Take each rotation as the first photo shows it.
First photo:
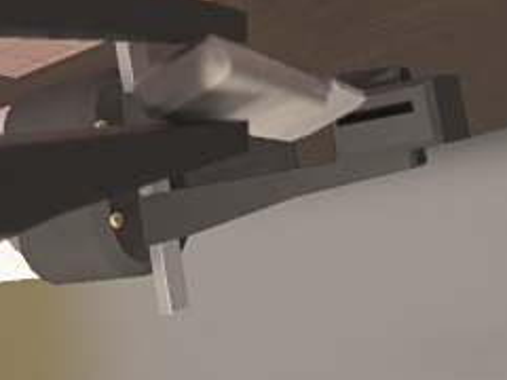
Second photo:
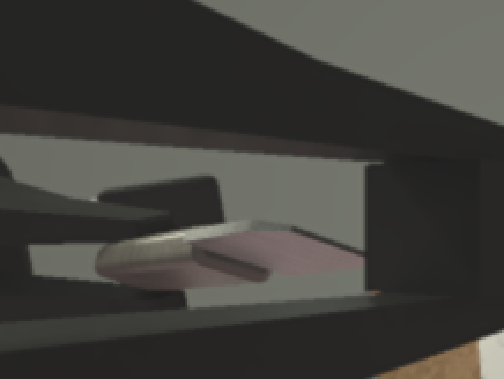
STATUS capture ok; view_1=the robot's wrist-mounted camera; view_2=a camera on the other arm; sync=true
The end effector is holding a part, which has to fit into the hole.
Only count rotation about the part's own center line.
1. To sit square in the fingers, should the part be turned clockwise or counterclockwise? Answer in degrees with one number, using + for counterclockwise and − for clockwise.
-29
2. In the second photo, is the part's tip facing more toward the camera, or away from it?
Toward
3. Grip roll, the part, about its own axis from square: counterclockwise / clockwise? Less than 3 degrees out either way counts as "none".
Counterclockwise
